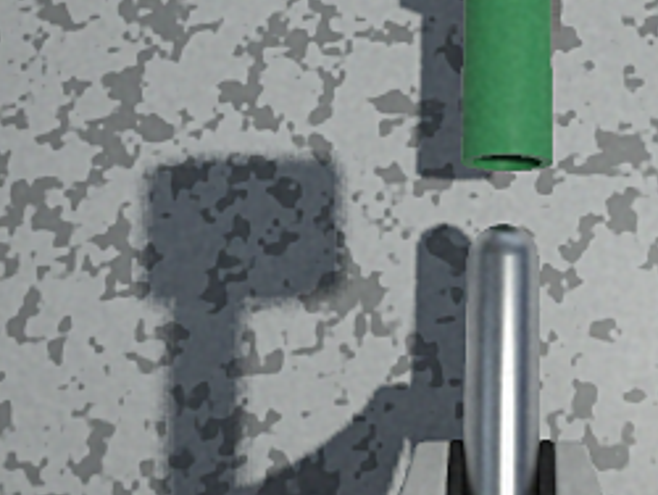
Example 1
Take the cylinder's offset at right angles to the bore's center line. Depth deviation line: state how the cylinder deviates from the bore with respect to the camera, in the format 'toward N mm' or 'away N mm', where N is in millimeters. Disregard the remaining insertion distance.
toward 3.7 mm

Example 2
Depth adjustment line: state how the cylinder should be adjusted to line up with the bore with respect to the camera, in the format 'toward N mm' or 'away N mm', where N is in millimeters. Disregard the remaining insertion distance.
away 3.7 mm
